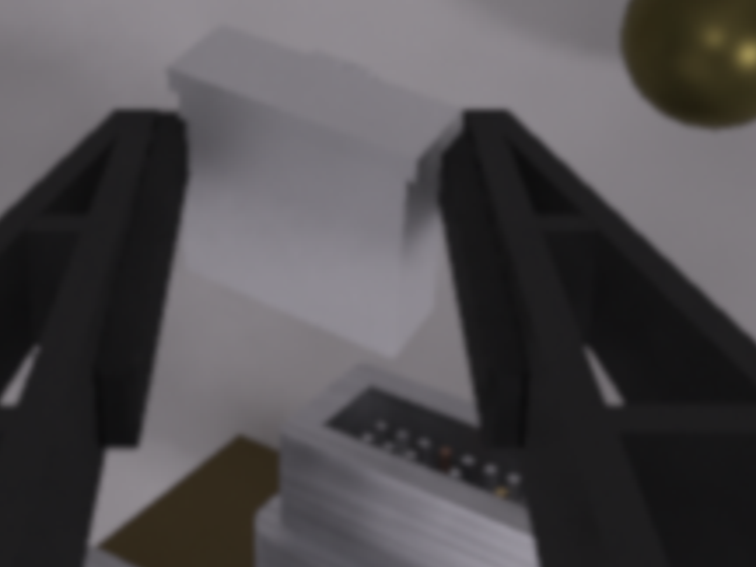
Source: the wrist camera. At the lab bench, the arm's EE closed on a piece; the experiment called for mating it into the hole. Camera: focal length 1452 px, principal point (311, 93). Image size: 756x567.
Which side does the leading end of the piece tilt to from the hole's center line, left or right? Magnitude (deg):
Left, 1.9 deg
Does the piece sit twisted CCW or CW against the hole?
It sits twisted 4.3° CCW.
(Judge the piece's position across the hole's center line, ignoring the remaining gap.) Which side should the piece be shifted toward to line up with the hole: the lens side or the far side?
the lens side
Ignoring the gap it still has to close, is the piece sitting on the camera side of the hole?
No
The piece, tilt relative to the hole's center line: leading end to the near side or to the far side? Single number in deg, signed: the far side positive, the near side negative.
+13.3
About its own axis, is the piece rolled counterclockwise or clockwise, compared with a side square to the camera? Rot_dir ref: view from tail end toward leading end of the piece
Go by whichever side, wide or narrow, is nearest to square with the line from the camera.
Clockwise
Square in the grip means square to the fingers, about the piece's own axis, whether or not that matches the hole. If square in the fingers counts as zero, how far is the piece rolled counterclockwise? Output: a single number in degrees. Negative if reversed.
-31.1
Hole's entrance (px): (451, 445)
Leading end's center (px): (307, 290)
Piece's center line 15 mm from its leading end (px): (311, 139)
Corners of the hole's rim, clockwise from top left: (321, 425), (369, 384), (586, 467), (544, 516)
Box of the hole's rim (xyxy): [321, 384, 586, 516]
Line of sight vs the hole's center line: 54.9 deg
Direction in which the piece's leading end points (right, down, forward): [-0.02, 0.82, 0.57]
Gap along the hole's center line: 10 mm
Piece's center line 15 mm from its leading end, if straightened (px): (306, 115)
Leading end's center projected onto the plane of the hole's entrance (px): (307, 393)
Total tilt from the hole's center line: 13.5 deg
